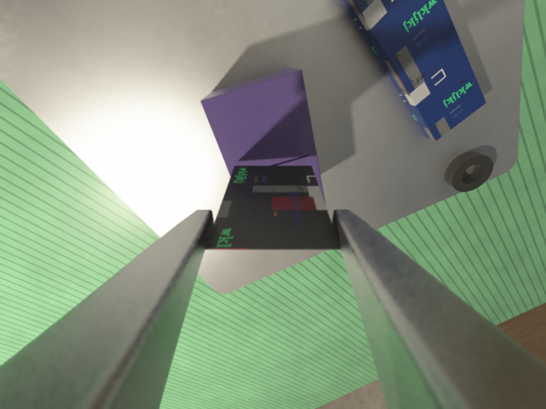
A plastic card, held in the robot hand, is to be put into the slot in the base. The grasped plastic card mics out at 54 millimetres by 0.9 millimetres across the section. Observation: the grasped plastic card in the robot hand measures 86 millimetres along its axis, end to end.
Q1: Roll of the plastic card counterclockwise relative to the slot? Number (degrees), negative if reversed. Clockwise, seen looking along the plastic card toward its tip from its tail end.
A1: -15

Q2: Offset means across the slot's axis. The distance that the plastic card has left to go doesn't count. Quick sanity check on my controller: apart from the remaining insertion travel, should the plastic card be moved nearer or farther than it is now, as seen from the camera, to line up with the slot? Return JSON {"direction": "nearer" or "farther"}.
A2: {"direction": "farther"}

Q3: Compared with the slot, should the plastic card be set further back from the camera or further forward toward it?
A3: Further back

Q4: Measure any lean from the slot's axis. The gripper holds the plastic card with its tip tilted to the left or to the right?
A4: The tip is tilted to the right.

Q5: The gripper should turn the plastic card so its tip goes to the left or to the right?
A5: So the tip goes to the left.
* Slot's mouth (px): (273, 165)
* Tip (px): (272, 165)
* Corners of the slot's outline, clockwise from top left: (238, 174), (308, 154), (308, 156), (238, 176)
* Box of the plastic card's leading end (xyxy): [236, 165, 309, 166]
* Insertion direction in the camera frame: [-0.08, -0.51, 0.86]
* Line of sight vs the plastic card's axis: 22 degrees
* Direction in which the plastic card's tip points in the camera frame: [0.00, -0.52, 0.85]
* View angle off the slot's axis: 22 degrees
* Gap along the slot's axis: 6.1 mm
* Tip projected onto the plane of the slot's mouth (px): (272, 162)
